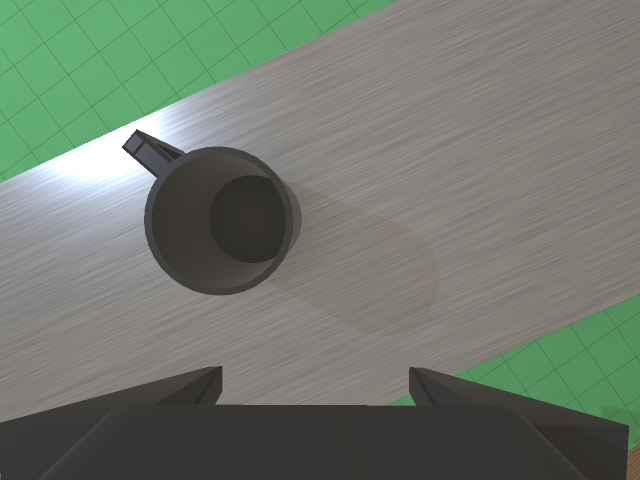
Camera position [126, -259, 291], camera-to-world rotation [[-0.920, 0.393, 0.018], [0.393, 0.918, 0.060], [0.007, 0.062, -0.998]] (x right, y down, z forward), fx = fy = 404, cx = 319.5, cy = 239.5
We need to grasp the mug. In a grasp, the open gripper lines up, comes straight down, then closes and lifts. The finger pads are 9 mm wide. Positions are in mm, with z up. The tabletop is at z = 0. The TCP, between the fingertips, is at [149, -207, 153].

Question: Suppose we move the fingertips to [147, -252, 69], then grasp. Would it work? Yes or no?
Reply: Yes

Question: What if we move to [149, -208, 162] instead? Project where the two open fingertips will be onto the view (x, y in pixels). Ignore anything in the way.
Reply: [214, 386] and [413, 387]

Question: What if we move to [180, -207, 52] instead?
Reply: [214, 330] and [323, 330]

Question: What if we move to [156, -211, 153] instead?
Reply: [199, 373] and [385, 374]

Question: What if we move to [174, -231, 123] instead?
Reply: [160, 321] and [315, 322]
